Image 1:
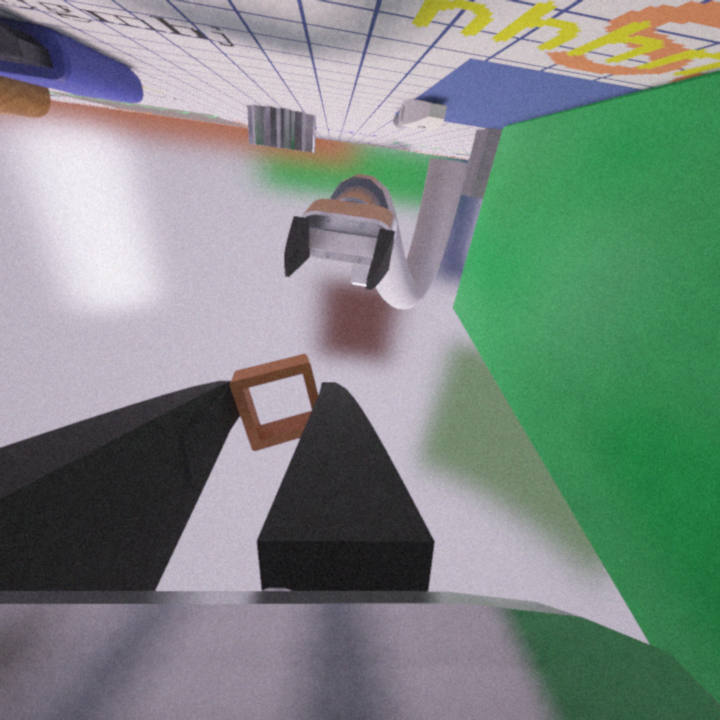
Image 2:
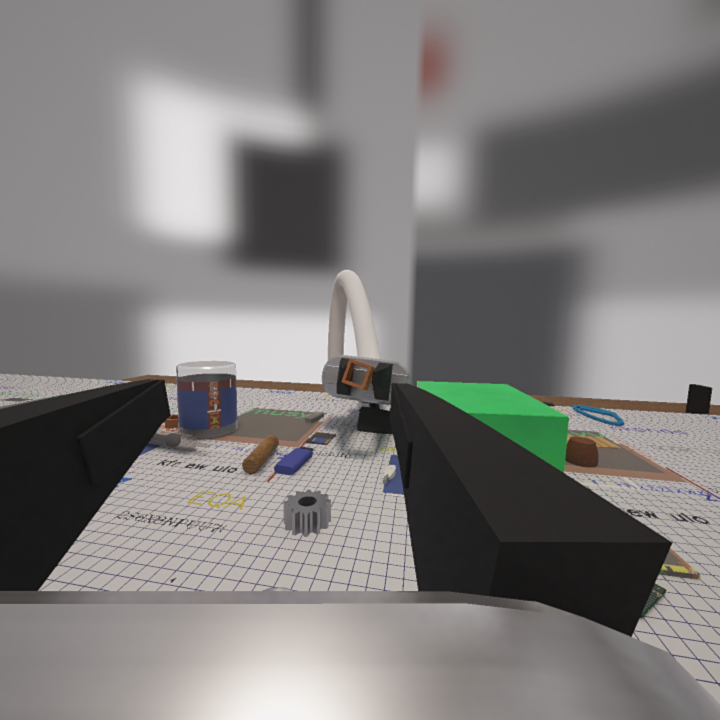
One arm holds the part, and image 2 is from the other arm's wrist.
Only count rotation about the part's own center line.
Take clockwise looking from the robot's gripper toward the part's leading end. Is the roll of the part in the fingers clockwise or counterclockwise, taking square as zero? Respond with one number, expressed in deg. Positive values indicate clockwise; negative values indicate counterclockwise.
-12.0

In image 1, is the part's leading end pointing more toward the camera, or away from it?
away

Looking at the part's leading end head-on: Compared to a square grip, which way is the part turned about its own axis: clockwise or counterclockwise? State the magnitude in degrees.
12.0° clockwise

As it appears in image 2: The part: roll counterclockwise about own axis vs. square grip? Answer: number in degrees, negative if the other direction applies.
-12.0

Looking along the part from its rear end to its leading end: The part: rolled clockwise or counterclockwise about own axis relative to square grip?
counterclockwise
